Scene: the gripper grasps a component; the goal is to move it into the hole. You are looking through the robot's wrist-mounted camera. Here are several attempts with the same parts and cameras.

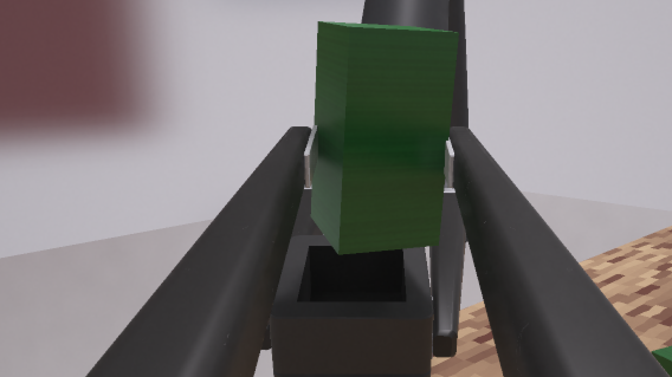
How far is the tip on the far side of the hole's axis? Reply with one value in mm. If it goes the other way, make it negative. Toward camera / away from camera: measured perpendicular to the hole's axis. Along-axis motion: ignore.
-0.6
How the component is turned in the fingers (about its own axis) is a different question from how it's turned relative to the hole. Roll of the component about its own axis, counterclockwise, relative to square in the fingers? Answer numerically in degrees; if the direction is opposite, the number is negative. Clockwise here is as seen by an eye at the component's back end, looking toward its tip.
21
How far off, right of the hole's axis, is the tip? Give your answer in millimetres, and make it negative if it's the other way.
5.2

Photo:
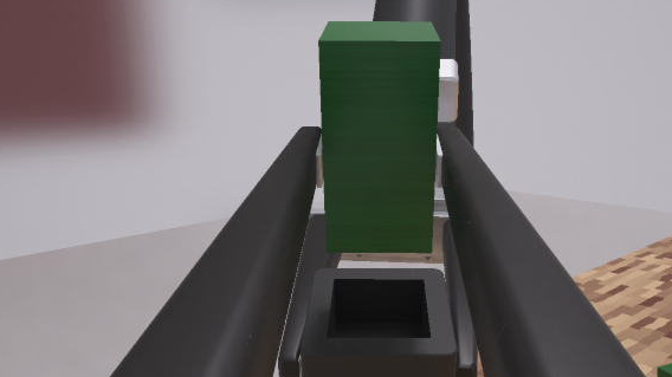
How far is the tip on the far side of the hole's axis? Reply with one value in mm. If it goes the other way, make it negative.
0.0
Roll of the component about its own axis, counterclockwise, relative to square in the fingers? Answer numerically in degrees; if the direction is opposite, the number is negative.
0
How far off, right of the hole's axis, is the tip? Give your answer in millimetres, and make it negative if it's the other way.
0.0

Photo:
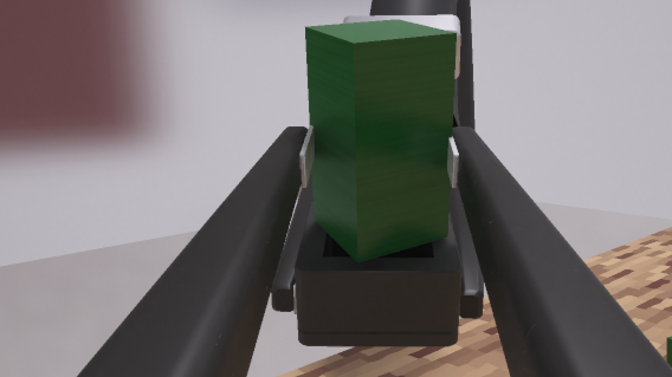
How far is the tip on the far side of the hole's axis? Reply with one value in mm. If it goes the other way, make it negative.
0.3
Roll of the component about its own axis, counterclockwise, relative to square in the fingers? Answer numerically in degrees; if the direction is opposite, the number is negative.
29
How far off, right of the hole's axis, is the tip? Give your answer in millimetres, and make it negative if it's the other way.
0.2

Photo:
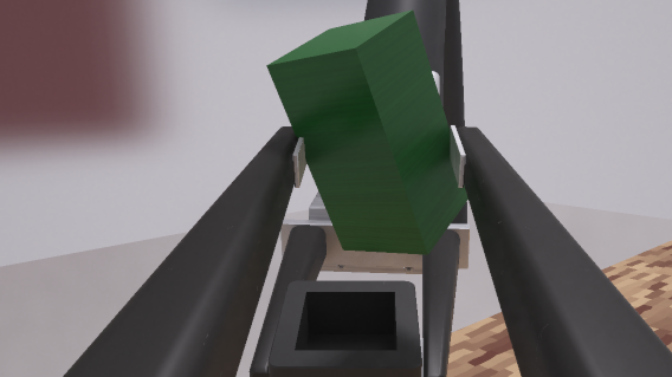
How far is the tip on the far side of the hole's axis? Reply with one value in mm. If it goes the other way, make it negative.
-1.1
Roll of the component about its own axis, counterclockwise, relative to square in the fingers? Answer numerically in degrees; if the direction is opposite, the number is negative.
-31
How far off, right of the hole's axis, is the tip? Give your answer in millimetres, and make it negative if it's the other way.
17.5

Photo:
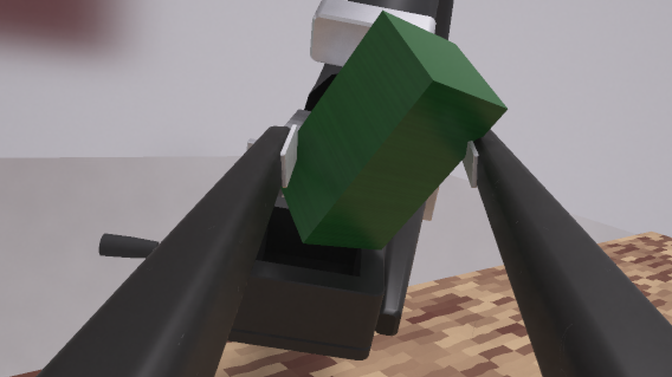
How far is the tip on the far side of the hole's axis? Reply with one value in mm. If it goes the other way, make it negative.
2.2
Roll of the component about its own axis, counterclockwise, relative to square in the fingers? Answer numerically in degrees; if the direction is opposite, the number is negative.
28
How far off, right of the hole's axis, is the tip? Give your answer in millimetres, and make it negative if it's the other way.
2.7

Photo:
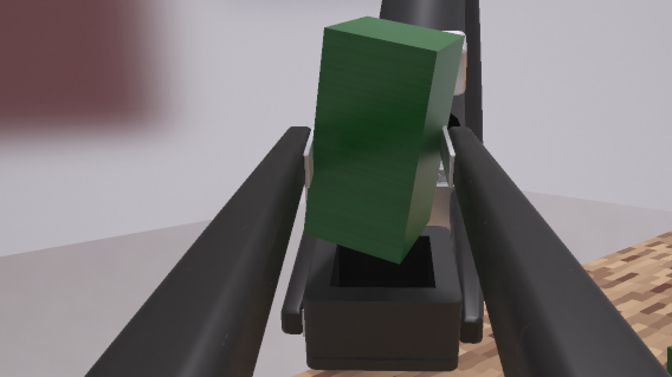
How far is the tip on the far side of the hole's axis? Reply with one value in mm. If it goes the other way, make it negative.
-3.1
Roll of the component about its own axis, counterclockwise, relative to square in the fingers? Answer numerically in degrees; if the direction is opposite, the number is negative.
-21
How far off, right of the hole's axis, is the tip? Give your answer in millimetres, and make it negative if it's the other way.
-4.1

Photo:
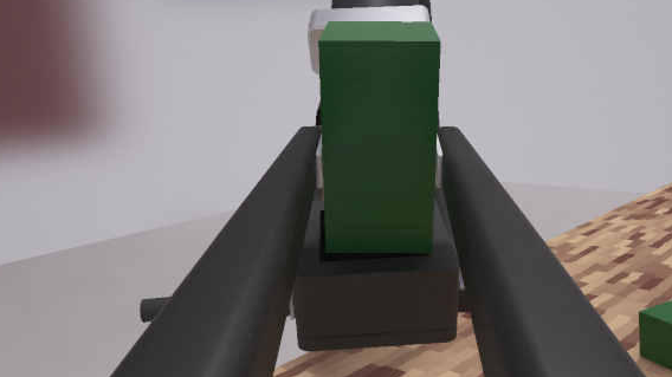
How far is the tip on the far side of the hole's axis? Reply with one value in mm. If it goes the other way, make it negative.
1.2
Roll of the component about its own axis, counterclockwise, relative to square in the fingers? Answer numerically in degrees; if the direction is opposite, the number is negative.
0
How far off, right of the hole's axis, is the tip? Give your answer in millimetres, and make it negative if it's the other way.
2.2

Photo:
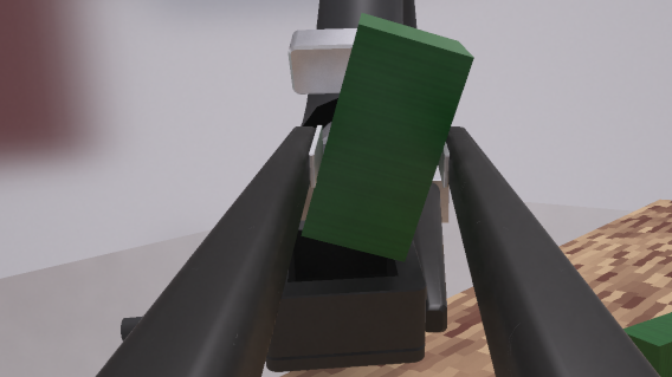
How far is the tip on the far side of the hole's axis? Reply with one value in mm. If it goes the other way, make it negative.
0.3
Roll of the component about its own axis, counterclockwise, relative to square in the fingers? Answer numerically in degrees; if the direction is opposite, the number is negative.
0
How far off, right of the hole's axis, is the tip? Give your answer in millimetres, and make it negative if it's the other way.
4.1
